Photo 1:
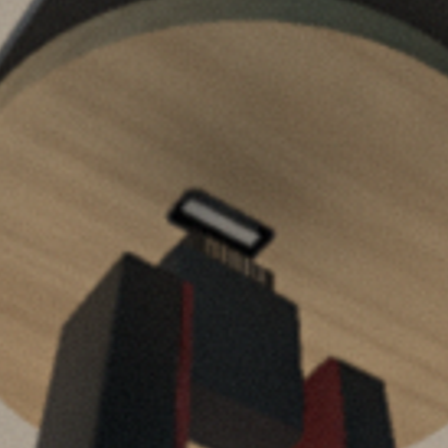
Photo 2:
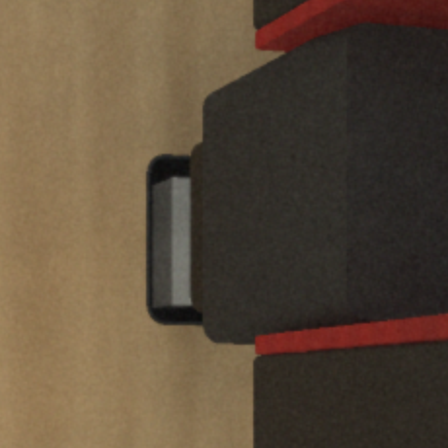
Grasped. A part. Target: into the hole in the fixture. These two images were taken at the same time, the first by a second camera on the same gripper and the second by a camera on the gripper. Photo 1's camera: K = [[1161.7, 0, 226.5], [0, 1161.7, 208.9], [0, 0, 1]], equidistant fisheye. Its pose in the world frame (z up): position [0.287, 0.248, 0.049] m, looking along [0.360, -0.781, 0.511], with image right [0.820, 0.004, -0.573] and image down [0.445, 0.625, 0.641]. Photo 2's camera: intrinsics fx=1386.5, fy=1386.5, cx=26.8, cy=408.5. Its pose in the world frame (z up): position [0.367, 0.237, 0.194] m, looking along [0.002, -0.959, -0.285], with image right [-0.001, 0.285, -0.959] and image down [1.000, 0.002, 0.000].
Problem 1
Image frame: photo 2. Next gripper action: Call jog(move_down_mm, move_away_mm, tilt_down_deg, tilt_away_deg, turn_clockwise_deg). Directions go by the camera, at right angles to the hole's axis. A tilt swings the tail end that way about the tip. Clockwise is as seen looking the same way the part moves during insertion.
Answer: jog(0.0, 0.0, 0, 0, 0)
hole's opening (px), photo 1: (220, 225)
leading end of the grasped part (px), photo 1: (220, 265)
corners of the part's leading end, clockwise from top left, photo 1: (190, 226), (278, 273), (249, 302), (162, 258)
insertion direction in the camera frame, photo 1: [0.00, -0.63, 0.78]
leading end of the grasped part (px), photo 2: (226, 228)
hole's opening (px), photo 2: (186, 240)
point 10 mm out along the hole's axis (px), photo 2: (230, 227)
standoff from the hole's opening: 9.1 mm
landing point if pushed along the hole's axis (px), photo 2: (186, 240)
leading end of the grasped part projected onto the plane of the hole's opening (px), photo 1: (220, 225)
